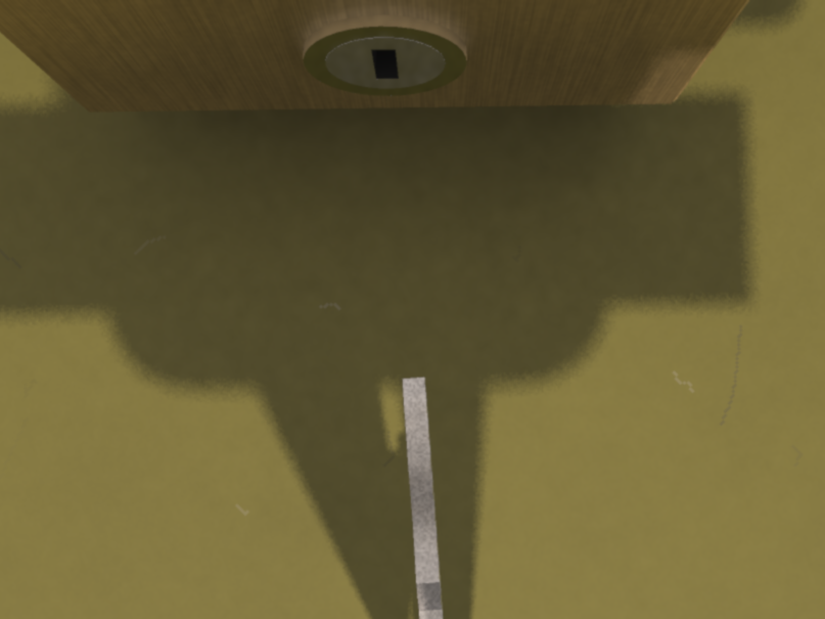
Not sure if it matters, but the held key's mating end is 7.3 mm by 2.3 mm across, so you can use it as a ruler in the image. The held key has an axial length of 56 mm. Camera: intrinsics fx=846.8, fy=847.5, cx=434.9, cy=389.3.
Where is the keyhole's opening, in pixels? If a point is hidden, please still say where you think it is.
(385, 64)

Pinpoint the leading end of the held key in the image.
(413, 379)

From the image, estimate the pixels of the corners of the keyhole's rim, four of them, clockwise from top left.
(371, 49), (395, 49), (398, 78), (376, 78)

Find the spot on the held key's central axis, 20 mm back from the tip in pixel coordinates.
(428, 575)

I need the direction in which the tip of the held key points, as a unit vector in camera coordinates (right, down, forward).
[-0.08, -0.99, 0.10]

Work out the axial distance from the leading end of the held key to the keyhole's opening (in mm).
35.5 mm

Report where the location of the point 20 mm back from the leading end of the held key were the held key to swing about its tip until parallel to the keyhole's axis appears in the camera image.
(416, 573)

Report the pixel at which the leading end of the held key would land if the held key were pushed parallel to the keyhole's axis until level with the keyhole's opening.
(409, 42)

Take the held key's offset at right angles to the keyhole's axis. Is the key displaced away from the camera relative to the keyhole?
No

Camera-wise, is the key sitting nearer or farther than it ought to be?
nearer

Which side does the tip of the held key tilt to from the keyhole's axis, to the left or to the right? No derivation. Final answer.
Left

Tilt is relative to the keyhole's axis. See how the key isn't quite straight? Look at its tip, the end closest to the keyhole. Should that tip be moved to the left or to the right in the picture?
Right

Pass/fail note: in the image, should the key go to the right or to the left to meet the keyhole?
To the left

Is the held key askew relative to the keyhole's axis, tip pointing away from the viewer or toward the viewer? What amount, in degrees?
Away, 3°

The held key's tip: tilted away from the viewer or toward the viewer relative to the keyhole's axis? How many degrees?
Away, 3°
